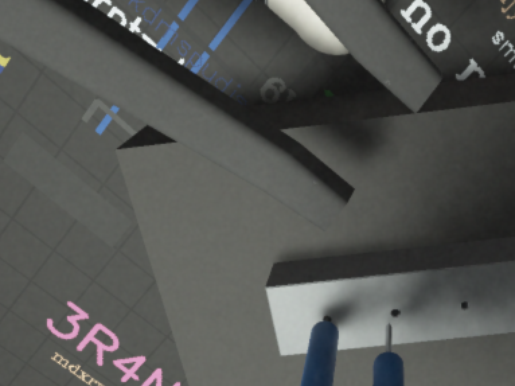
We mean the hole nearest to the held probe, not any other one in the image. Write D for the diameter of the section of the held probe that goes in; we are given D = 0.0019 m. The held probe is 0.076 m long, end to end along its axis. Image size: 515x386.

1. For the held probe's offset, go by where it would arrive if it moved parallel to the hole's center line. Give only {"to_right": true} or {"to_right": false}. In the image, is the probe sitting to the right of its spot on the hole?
{"to_right": false}
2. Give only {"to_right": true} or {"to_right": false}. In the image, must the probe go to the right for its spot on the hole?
{"to_right": true}
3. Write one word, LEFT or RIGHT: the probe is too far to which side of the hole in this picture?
LEFT
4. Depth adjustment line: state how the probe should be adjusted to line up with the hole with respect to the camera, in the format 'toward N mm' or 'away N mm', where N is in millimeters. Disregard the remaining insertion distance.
toward 2.7 mm
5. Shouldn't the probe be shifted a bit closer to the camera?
Yes
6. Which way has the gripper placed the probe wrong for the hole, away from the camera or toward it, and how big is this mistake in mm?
Away from the camera, 2.7 mm.
